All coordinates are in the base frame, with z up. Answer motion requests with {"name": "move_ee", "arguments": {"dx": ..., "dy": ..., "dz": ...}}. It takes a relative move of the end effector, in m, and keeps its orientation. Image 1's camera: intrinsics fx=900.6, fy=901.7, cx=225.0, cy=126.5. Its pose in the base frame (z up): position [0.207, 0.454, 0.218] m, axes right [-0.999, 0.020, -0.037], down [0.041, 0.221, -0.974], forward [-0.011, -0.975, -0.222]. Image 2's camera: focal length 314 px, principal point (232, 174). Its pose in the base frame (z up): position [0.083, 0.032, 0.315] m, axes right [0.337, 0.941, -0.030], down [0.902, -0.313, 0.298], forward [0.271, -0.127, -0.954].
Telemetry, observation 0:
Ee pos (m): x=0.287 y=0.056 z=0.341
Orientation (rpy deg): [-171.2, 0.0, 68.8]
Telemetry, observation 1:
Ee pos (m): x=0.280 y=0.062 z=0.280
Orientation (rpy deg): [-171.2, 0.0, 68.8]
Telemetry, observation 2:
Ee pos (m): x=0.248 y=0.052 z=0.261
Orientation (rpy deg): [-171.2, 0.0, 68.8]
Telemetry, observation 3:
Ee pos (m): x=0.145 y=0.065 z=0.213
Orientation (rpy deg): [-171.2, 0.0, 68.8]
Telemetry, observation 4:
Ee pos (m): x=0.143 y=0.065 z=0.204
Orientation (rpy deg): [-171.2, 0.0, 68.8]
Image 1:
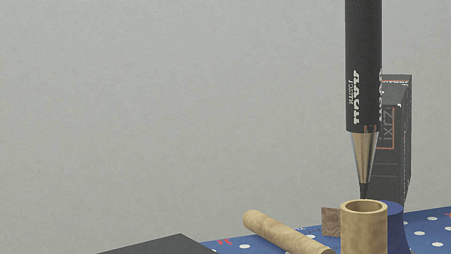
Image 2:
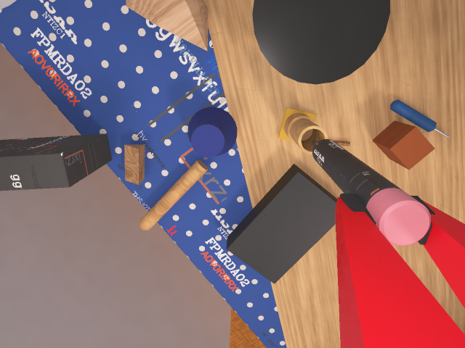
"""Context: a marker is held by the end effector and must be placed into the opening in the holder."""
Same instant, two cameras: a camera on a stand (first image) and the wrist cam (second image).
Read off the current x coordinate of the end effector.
0.143
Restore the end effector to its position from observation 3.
{"name": "move_ee", "arguments": {"dx": 0.002, "dy": 0.000, "dz": 0.009}}
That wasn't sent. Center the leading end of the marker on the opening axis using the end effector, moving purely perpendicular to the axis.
{"name": "move_ee", "arguments": {"dx": 0.000, "dy": 0.000, "dz": 0.000}}
